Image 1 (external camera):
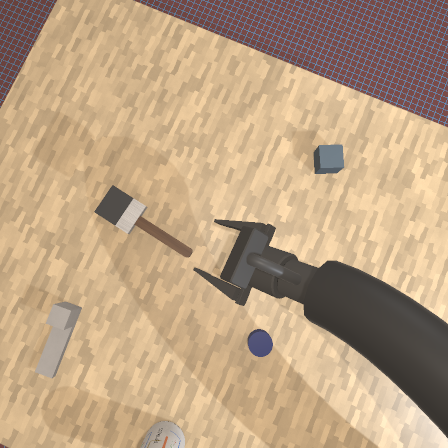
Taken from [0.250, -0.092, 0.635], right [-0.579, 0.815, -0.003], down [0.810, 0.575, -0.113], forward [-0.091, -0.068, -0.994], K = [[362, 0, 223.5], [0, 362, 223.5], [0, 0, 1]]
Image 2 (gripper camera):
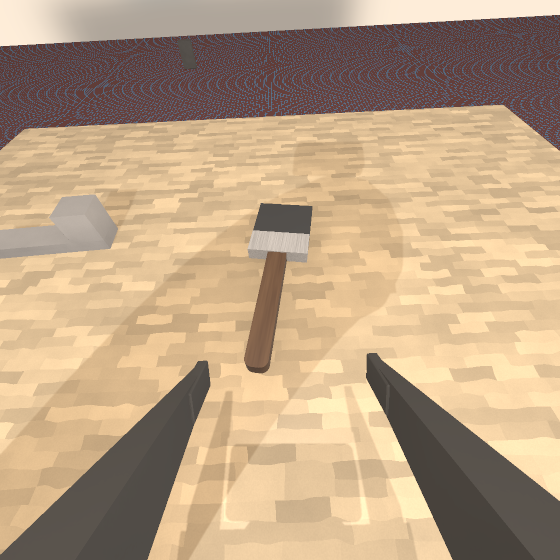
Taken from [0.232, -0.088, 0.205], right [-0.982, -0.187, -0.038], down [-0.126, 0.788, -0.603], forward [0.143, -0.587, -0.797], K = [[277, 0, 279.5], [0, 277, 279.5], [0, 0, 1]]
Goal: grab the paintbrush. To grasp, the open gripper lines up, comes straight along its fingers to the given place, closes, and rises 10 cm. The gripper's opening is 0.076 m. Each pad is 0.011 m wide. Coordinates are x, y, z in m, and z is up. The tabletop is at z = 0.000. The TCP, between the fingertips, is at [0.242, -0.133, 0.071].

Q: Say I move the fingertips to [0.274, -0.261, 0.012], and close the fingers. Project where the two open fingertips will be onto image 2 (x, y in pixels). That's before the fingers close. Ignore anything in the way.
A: [238, 254] and [318, 250]

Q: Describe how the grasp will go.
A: It's held firmly, and lifts cleanly.
